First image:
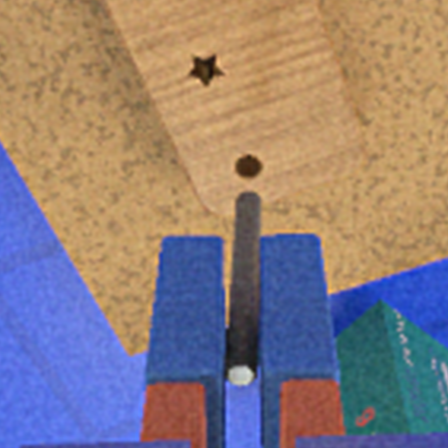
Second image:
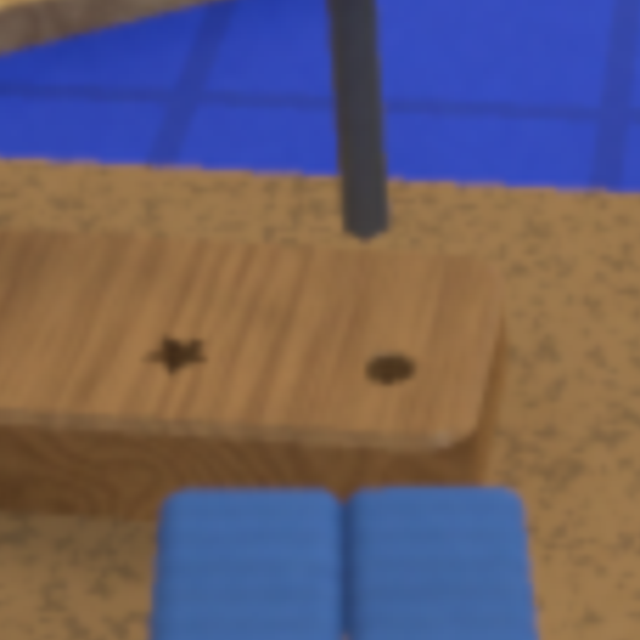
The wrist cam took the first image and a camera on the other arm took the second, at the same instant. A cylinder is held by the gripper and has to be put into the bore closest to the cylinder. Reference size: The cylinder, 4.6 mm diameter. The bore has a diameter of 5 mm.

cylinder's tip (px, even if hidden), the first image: [248, 200]
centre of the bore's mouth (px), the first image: [248, 167]
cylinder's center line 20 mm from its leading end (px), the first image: [245, 265]
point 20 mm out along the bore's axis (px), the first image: [249, 223]
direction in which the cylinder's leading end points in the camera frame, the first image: [-0.03, -0.52, 0.85]
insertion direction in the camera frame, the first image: [-0.07, -0.52, 0.85]
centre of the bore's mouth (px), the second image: [389, 367]
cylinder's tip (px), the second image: [366, 230]
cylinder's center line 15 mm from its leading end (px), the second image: [357, 94]
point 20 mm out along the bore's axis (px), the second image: [382, 192]
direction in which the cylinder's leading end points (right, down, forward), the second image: [0.01, 0.79, 0.61]
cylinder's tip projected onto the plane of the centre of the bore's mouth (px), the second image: [372, 362]
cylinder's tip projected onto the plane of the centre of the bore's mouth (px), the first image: [247, 158]
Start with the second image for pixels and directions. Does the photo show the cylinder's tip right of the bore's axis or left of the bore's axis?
left
